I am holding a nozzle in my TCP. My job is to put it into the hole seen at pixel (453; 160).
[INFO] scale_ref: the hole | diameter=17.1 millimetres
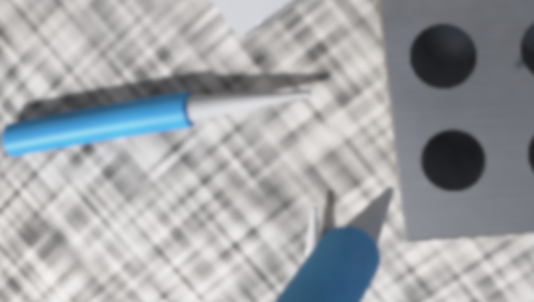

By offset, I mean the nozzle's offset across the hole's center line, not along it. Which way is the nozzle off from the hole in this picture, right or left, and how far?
Left, 12.3 mm
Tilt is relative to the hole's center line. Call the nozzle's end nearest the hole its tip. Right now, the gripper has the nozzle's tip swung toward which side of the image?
Right
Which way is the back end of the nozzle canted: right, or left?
It's canted left.
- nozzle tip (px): [389, 190]
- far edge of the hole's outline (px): [442, 190]
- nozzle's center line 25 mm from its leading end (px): [368, 224]
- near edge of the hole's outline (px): [464, 131]
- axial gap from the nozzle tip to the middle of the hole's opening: 28.5 mm
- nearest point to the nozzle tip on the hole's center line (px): [445, 192]
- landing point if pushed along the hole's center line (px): [403, 159]
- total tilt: 3.3°
